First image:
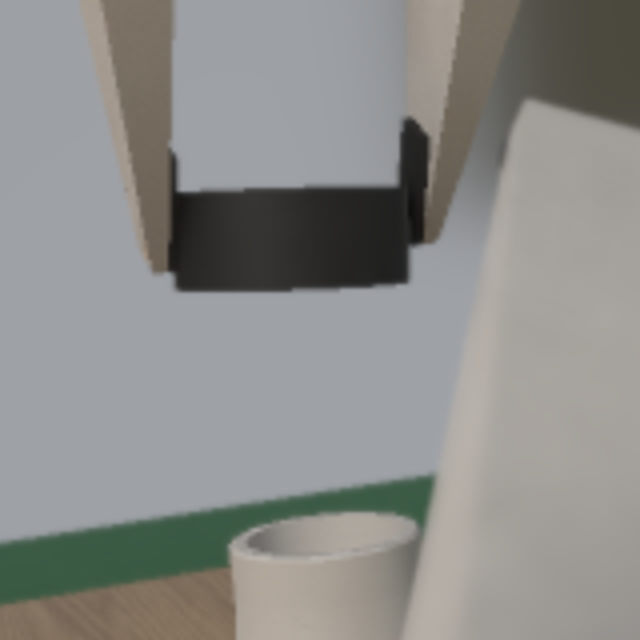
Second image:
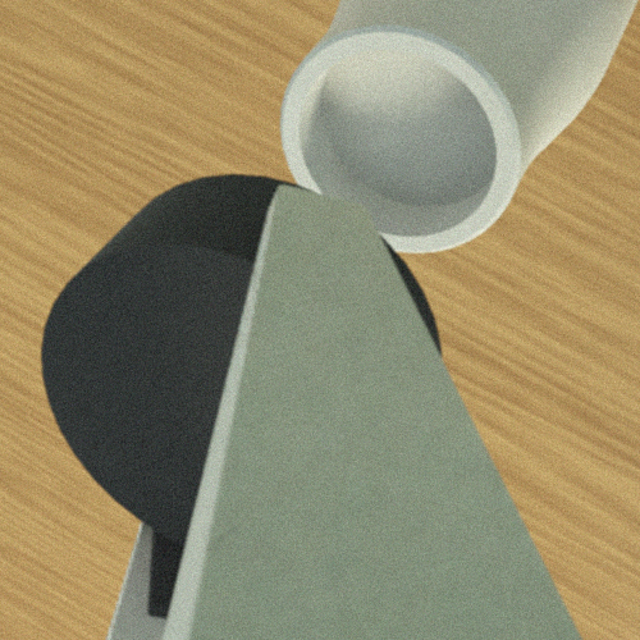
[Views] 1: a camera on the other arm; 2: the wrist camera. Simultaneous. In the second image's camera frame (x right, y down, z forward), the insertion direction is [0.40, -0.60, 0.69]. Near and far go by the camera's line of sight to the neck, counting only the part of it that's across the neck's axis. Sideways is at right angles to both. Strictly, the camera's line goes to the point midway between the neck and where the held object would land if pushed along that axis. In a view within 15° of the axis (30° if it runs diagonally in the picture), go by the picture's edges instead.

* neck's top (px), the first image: (324, 533)
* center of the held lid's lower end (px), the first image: (292, 286)
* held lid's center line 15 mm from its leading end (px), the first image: (288, 194)
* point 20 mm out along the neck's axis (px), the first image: (313, 421)
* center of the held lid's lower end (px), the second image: (268, 336)
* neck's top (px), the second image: (394, 147)
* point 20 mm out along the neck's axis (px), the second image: (344, 223)
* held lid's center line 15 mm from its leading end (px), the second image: (214, 413)
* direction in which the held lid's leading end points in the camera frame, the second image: [0.39, -0.55, 0.74]
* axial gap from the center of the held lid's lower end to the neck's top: 43.3 mm
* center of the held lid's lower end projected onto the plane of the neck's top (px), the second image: (390, 154)
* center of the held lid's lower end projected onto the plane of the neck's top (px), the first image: (318, 534)
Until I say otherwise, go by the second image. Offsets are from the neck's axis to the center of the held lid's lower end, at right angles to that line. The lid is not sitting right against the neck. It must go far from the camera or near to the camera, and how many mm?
Near to the camera, by 1.2 mm.
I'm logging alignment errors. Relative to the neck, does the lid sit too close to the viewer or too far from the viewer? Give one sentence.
It sits too far from the viewer.
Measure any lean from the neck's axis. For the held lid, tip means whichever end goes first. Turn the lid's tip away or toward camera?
toward
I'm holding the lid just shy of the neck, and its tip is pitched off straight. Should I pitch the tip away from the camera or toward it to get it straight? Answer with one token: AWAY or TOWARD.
TOWARD
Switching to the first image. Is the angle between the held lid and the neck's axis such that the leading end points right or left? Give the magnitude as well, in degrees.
left, 3.5°
